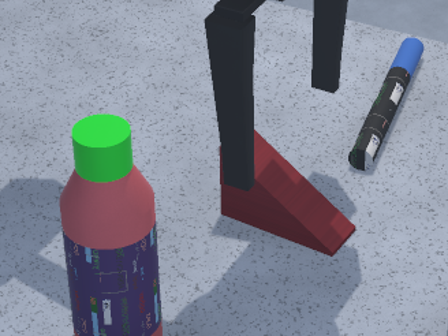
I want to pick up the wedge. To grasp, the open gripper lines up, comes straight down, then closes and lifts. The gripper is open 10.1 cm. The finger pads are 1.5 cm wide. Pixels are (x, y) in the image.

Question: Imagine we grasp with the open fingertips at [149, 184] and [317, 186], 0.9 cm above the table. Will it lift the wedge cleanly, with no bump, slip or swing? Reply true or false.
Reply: false
